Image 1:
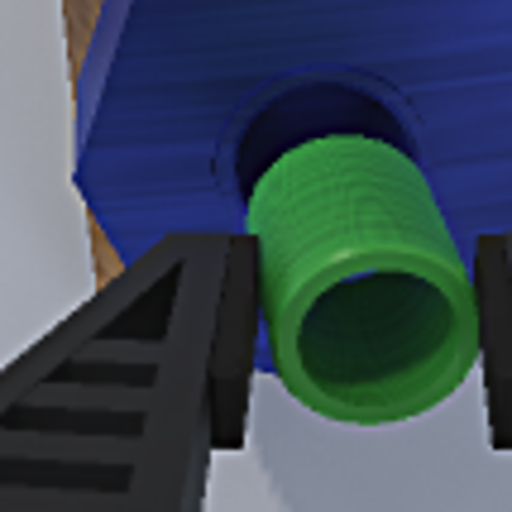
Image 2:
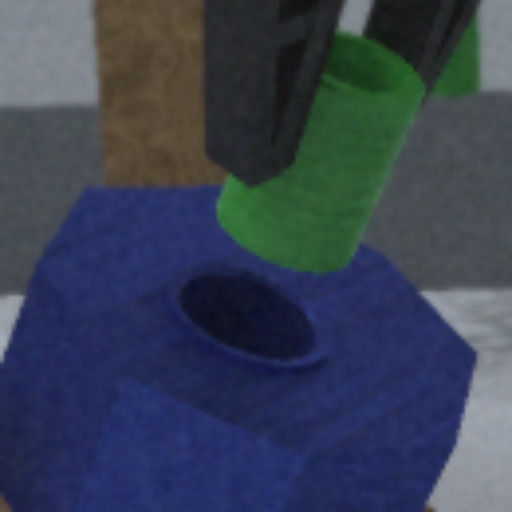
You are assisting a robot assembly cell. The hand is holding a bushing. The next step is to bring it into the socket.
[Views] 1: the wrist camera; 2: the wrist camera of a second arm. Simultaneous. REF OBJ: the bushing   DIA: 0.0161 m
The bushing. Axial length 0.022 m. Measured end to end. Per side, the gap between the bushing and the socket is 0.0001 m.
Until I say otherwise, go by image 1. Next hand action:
It's lined up and straight, so guide it straight in.
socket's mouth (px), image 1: (324, 169)
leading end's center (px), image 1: (340, 220)
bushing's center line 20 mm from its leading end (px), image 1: (375, 328)
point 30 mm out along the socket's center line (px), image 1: (373, 319)
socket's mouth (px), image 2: (250, 311)
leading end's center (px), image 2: (284, 230)
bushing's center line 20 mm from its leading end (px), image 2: (348, 77)
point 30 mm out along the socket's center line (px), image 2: (344, 87)
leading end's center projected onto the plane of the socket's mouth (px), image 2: (250, 311)
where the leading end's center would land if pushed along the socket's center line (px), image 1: (324, 169)
